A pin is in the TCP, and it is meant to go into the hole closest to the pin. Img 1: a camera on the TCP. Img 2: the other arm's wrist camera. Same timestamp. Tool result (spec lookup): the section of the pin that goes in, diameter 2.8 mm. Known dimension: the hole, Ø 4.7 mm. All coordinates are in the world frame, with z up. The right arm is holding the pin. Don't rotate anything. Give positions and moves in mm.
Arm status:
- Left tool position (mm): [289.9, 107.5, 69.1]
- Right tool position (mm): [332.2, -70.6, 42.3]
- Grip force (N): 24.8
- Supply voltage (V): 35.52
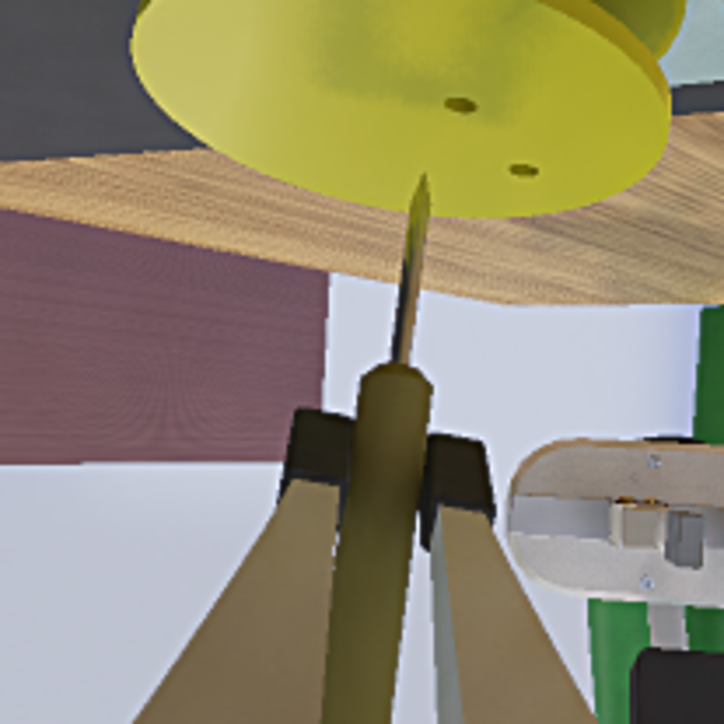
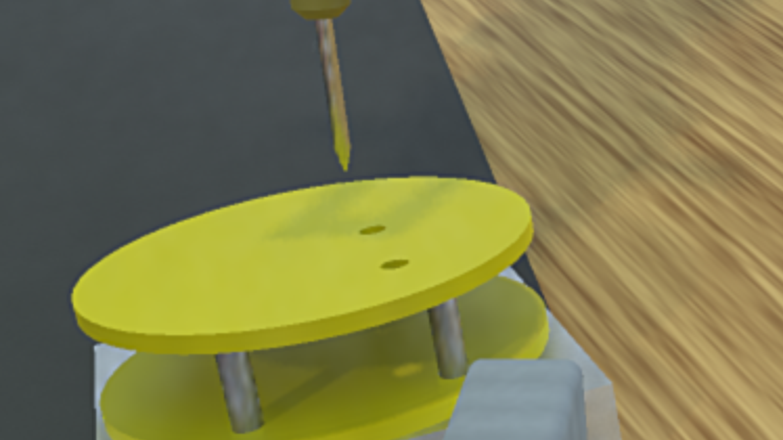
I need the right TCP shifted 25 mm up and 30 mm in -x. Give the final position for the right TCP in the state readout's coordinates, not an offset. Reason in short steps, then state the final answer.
Now at [332.2, -70.6, 42.3]
Move by [-30.0, 0.0, 25.0]
x: 332.2 - 30.0 = 302.2
y: -70.6 + 0.0 = -70.6
z: 42.3 + 25.0 = 67.3
Answer: [302.2, -70.6, 67.3]
